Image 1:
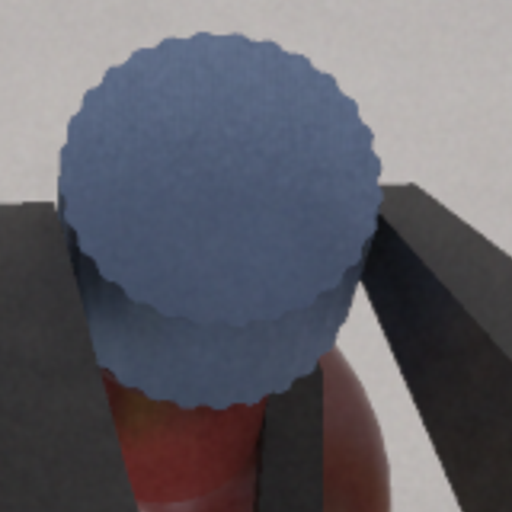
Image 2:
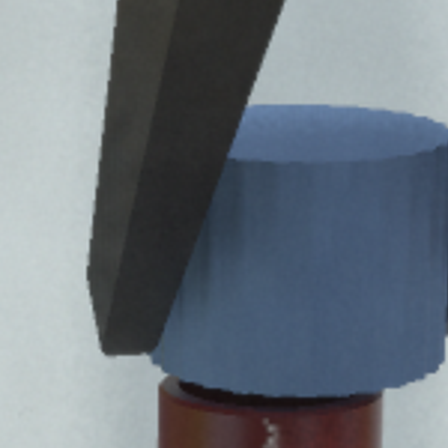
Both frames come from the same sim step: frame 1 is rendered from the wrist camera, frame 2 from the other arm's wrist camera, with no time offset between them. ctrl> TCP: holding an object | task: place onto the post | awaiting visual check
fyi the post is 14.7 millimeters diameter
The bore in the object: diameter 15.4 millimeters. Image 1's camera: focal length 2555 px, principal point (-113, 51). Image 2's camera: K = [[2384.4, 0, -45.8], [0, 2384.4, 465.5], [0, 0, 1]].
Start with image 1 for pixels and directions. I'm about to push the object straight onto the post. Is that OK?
No. Swing the object's back end 2° away from the camera, pivoting on its leading end. Move the object 2 mm left and 1 mm toward the camera. Then guide it straight on.
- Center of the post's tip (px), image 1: (174, 294)
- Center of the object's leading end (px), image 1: (204, 267)
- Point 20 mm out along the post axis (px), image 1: (193, 154)
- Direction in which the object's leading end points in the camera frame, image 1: [0.05, 0.45, 0.89]
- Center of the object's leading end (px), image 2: (294, 353)
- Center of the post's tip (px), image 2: (270, 383)
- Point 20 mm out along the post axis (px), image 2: (275, 76)
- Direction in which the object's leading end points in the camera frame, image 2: [0.02, 0.95, 0.33]
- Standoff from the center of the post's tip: 2 mm
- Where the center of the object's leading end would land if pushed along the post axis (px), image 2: (294, 378)
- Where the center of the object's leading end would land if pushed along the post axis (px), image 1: (202, 278)
